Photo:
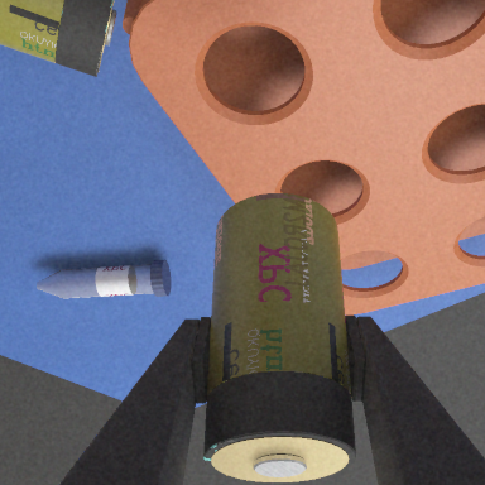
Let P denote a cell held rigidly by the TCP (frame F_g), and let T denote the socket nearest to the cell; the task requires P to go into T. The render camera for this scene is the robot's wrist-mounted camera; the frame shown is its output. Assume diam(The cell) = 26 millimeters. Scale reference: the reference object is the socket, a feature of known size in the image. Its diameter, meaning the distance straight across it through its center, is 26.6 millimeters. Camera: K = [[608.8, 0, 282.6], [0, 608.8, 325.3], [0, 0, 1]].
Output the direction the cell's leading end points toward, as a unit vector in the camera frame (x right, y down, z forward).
[-0.01, -0.85, 0.52]
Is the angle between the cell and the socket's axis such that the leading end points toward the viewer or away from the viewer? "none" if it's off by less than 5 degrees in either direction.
none
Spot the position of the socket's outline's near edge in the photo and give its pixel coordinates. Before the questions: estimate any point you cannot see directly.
[253, 30]
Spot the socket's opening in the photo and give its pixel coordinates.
[254, 77]
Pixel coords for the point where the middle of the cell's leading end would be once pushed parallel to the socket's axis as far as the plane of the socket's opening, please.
[275, 76]
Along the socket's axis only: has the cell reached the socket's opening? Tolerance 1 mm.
no
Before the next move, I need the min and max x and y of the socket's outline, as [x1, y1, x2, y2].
[202, 30, 305, 119]
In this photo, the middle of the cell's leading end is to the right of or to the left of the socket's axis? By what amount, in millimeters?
5.4 mm right
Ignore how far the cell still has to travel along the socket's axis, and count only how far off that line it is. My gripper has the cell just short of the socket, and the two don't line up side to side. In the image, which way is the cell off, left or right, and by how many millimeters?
Right, 5.4 mm
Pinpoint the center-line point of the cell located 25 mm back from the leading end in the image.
[278, 335]
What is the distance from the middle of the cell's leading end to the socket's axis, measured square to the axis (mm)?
5.4
